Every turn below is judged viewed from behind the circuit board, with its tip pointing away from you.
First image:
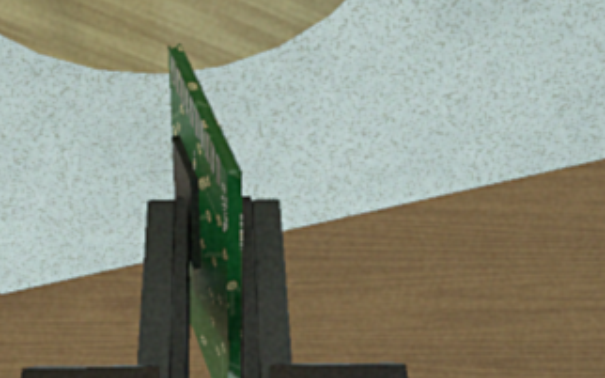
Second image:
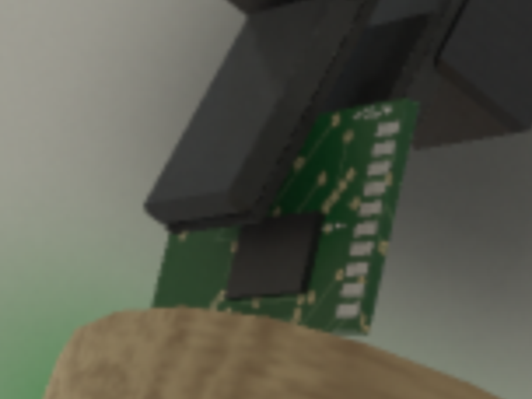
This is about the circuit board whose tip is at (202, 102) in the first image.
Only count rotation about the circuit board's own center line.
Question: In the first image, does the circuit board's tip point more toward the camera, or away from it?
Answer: toward

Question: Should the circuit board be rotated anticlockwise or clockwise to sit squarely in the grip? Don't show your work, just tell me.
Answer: anticlockwise

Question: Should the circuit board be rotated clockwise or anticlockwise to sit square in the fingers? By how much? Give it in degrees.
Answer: anticlockwise, 16°
